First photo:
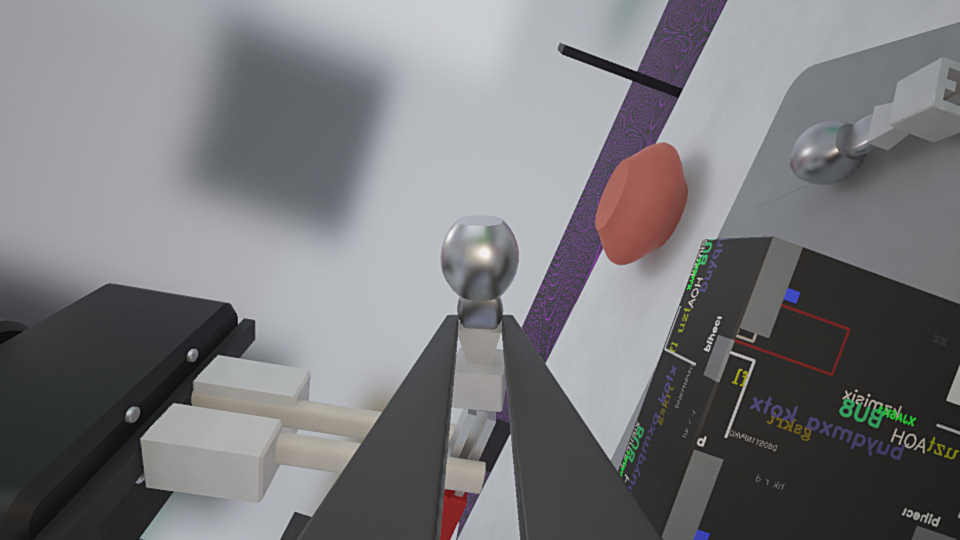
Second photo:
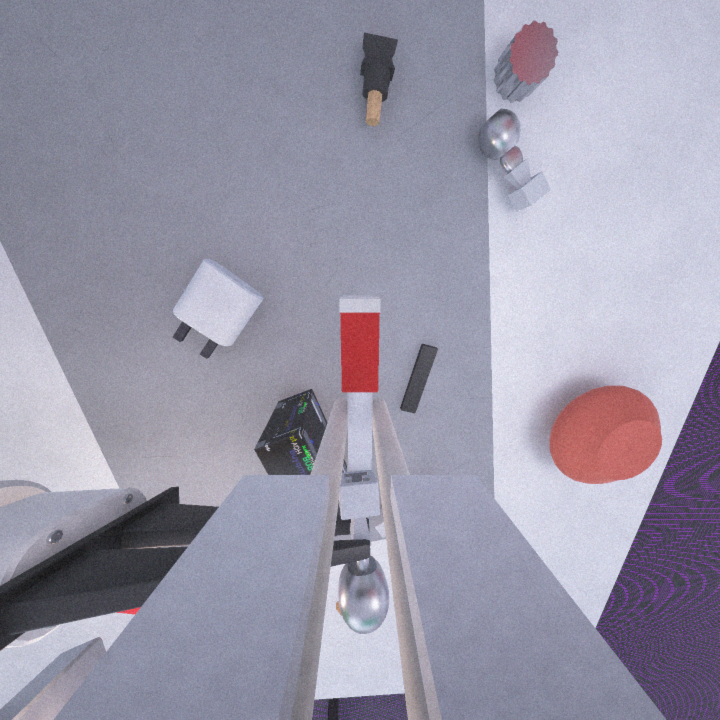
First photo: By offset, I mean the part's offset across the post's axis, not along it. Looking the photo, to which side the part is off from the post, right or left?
Left
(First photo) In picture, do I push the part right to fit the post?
Yes
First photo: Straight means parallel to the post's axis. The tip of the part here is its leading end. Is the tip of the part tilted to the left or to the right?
The tip is tilted to the right.
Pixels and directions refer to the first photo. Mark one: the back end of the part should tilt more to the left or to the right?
right
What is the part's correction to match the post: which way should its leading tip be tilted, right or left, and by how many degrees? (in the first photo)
Left, 19 degrees
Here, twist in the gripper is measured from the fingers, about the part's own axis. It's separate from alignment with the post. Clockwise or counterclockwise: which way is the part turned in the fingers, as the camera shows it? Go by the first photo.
clockwise
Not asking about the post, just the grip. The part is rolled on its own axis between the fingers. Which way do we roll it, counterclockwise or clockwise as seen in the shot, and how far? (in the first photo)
Counterclockwise, 8°
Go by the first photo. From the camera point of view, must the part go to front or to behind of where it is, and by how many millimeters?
To behind, 2.1 mm
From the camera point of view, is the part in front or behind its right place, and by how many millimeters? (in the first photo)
In front, 2.1 mm
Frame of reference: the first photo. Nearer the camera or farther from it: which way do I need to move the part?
Farther from it.
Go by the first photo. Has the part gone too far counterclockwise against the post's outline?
No
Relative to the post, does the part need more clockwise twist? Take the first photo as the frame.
No.
